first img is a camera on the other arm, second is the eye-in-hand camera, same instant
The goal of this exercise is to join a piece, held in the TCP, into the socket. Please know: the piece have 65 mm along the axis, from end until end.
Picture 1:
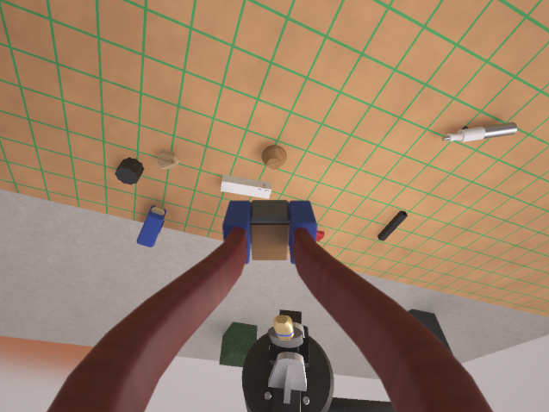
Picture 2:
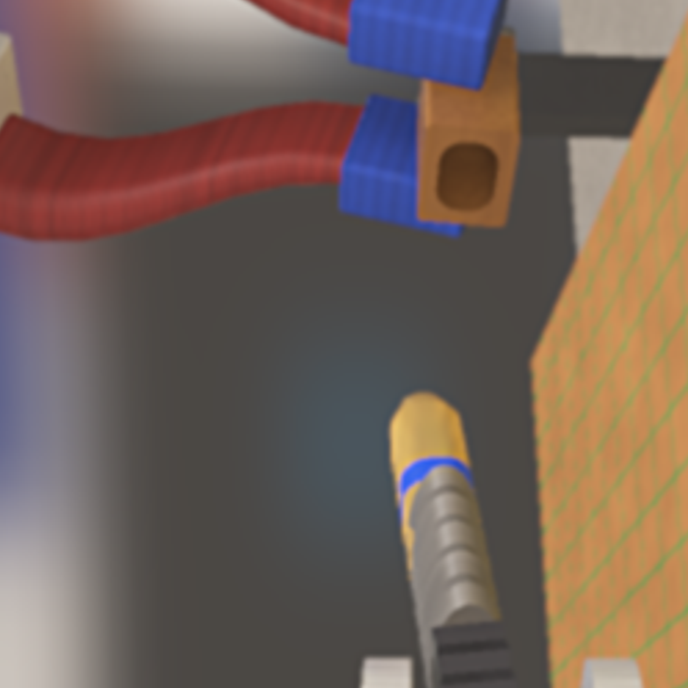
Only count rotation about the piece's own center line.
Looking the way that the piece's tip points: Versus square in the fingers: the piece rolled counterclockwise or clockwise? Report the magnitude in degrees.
counterclockwise, 0.4°
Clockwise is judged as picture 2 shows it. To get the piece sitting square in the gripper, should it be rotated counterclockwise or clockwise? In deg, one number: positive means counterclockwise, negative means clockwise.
-0.4
